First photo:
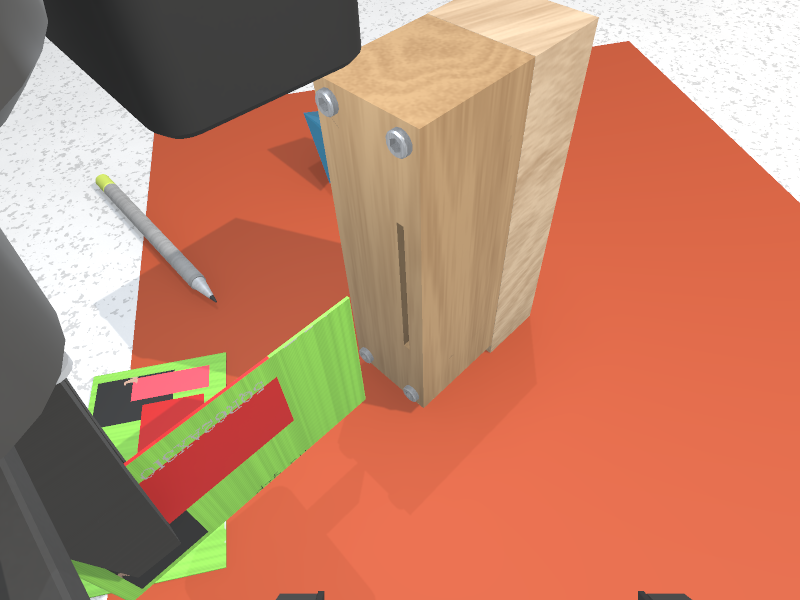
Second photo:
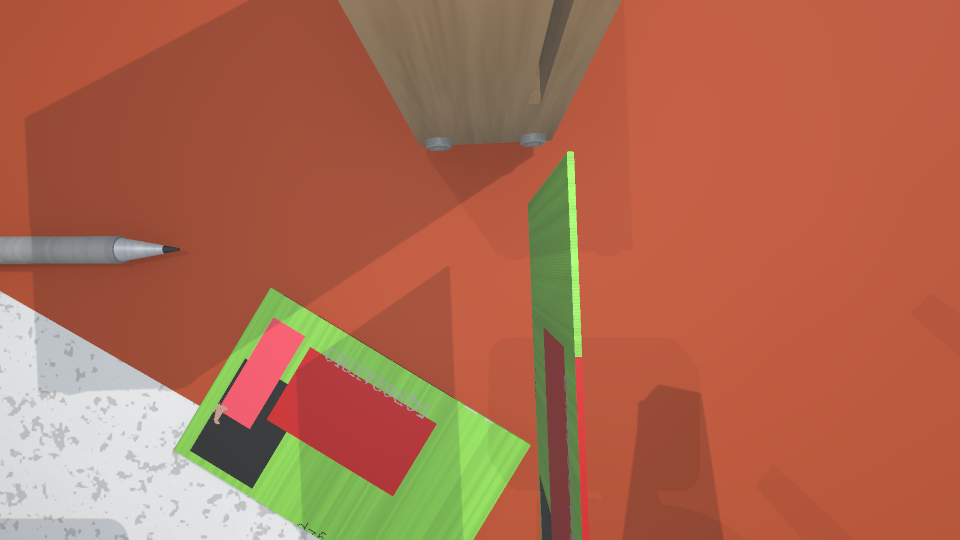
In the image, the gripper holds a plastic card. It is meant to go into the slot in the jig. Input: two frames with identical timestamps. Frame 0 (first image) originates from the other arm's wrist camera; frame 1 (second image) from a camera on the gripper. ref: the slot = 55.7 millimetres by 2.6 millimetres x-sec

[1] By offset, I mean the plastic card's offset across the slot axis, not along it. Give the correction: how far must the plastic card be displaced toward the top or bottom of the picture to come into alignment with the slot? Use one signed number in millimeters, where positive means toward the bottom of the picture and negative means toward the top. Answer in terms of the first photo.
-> -5.3 mm
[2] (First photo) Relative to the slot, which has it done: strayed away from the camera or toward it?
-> away
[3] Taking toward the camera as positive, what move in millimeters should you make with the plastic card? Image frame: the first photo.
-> 10.1 mm
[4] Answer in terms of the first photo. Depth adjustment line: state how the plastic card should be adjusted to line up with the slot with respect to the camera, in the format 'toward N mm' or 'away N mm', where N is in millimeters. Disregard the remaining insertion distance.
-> toward 10.1 mm
